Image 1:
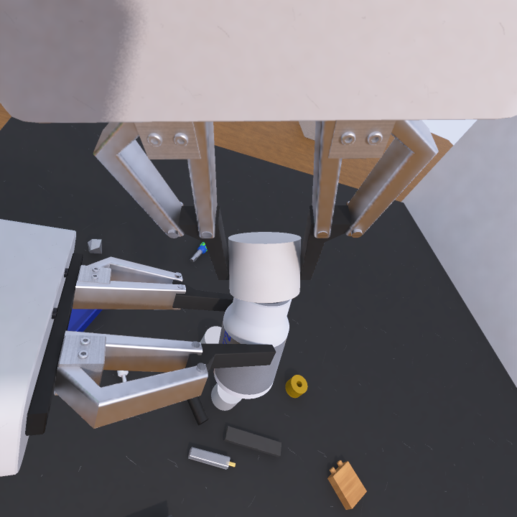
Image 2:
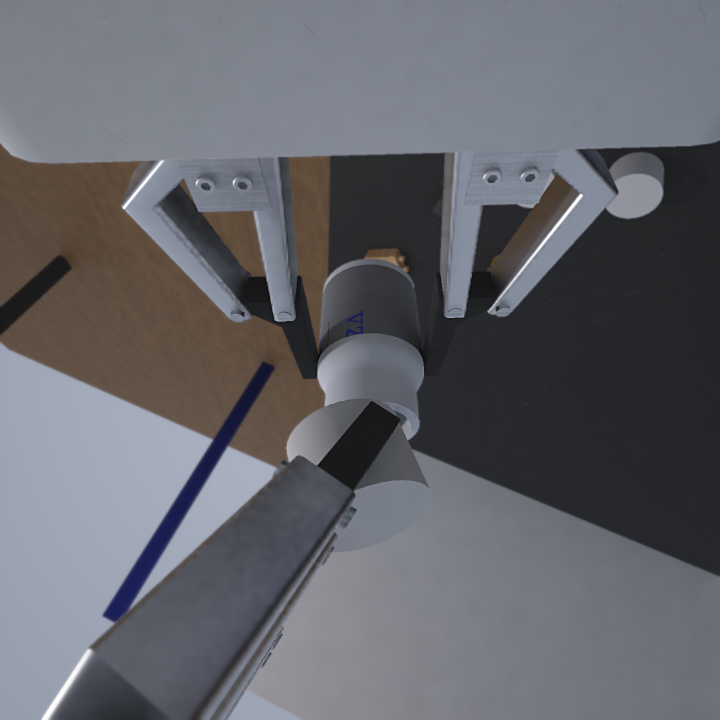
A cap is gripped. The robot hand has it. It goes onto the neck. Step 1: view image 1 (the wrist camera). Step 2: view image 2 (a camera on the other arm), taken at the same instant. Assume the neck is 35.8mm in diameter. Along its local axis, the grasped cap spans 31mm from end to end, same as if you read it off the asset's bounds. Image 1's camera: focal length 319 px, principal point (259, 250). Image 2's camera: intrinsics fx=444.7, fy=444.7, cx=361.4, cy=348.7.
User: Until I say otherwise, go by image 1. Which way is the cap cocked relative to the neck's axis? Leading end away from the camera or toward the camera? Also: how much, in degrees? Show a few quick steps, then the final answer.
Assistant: If it were straight, the cap would be seen about 58° from end-on
It's seen about 71° from end-on
Its tail end leans 71 - 58 = 13° away from the camera, so its leading end points toward the camera
Answer: Toward, 13 degrees

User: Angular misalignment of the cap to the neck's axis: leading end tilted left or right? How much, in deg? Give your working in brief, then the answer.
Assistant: Leading end at (264, 290)
30 mm back along its center line: (264, 239)
If it were straight, that would be at (276, 244)
The difference has a component of 12.5 px left
At about 1.81 px/mm, that's 12.5 / 1.81 = 6.9 mm
Its tail end leans asin(6.9 / 30) = 13° that way, so its leading end points right
Answer: Right, 13 degrees

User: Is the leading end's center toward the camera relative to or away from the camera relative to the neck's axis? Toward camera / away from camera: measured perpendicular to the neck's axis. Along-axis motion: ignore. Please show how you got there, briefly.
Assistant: Image 1: leading end at (264, 290), neck at (264, 289)
Image 2: leading end at (343, 437), neck at (371, 428)
Let g be the gap along the axis, d the offset away from image 1's camera, and s the offset to the right in image 1
s ≈ 0.2 mm
In image 1 it looks -0.5 mm out along the axis: 0.85 g + 0.53 d = -0.5
In image 2 it looks -10.1 mm across the axis (right is positive): 0.88 d - 0.48 s = -10.1
Solving: g = 6.5 mm, d = -11.4 mm
Answer: Toward
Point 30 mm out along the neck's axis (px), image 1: (275, 246)
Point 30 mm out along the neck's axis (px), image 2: (373, 508)
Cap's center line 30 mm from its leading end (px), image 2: (369, 514)
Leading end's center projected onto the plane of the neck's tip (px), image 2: (343, 421)
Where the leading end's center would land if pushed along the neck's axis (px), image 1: (262, 299)

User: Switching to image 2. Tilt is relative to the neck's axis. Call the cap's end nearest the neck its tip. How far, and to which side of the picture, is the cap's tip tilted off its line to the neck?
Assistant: 17° to the left

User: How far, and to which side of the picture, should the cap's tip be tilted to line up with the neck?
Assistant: 17° to the right
